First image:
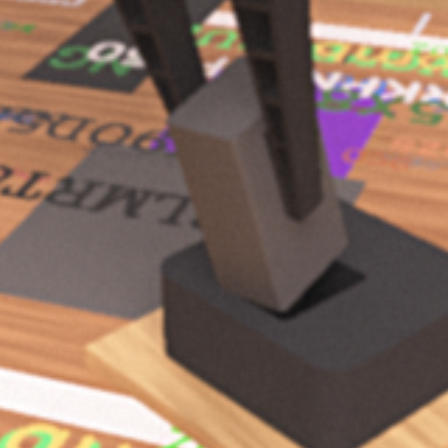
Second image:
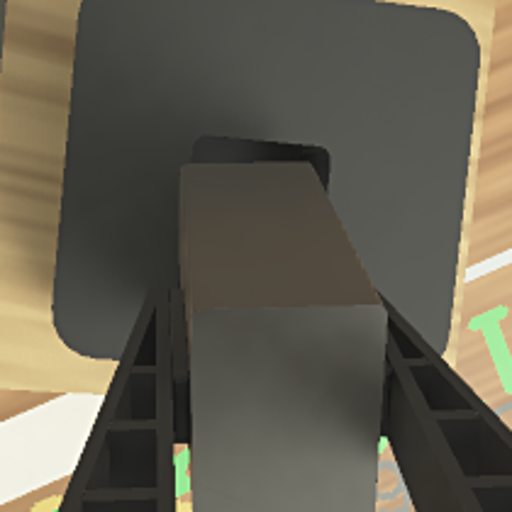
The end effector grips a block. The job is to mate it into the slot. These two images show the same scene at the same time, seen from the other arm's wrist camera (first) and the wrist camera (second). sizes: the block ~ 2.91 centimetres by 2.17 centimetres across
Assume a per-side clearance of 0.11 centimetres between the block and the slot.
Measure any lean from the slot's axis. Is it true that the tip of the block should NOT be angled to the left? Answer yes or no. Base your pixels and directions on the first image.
no

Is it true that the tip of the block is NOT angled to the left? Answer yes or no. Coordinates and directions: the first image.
yes

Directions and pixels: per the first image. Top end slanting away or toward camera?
toward

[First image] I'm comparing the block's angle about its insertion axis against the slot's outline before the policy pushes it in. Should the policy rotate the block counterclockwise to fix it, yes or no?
No.
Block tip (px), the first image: [284, 265]
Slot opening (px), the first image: [295, 281]
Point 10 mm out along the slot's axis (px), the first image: [296, 248]
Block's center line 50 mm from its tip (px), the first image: [239, 106]
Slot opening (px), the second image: [254, 232]
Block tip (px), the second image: [245, 247]
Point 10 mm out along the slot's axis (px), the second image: [266, 239]
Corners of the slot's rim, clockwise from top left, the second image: [194, 133], [332, 147], [313, 328], [176, 318]
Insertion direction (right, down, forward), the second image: [-0.14, -0.07, 0.99]
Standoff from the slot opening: 4.7 mm
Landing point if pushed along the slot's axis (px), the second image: [240, 243]
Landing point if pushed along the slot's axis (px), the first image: [284, 280]

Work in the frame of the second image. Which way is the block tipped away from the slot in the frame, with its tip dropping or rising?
rising

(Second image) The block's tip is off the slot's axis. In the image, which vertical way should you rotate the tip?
Down
